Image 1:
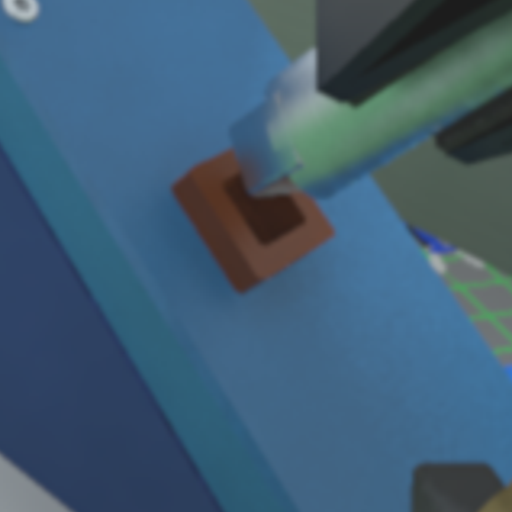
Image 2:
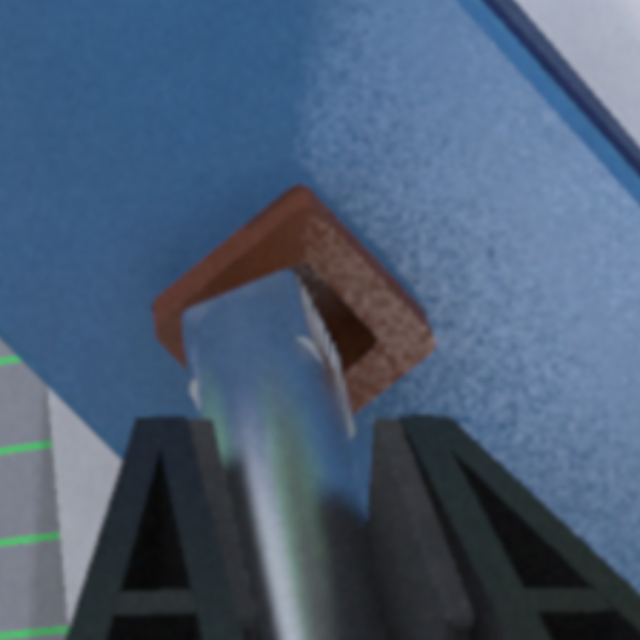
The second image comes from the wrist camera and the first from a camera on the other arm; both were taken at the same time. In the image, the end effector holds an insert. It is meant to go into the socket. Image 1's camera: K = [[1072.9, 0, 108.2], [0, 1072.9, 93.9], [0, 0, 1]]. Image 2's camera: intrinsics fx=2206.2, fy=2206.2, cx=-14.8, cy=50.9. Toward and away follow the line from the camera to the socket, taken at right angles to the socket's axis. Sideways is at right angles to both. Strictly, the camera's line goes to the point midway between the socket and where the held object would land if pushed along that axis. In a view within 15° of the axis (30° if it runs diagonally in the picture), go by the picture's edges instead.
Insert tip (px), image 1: [266, 158]
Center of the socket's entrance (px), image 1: [264, 202]
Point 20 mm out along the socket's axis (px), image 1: [367, 124]
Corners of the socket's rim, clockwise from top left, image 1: [218, 182], [266, 158], [308, 221], [262, 249]
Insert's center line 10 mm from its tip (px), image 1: [316, 126]
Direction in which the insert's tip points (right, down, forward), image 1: [-0.47, 0.42, 0.78]
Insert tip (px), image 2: [259, 336]
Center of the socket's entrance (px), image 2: [295, 338]
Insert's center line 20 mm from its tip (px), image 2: [286, 489]
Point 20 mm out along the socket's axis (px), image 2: [326, 459]
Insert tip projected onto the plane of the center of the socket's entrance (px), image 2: [253, 308]
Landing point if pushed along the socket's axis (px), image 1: [242, 177]

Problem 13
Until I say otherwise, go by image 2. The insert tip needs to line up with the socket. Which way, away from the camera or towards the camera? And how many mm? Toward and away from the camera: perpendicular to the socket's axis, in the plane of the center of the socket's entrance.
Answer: 3.2 mm away

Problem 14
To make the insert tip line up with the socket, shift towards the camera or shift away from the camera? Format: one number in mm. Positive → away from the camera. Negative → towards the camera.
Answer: 3.2

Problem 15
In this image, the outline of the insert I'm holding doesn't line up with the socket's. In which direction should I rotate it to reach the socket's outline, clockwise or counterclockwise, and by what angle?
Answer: Counterclockwise, 17°.

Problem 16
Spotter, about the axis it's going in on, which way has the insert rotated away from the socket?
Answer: Clockwise

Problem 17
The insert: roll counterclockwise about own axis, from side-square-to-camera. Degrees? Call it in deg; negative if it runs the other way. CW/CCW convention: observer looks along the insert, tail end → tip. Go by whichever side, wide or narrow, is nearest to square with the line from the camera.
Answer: 15

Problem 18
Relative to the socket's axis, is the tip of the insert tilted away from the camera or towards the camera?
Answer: Towards

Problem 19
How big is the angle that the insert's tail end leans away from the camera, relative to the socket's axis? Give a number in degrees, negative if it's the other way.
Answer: 6

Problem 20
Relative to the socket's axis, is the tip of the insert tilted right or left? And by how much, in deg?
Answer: 1° right

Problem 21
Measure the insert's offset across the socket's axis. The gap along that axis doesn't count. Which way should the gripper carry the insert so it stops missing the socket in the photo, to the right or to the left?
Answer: It should carry it to the right.

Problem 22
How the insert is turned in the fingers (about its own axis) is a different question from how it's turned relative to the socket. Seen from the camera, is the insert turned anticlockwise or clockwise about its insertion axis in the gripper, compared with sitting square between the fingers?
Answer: Anticlockwise

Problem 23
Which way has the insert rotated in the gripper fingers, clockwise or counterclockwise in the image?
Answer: Counterclockwise

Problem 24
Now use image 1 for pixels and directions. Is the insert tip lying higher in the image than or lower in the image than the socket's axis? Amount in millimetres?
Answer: 4.1 mm higher

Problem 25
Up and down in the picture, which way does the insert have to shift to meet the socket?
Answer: Down
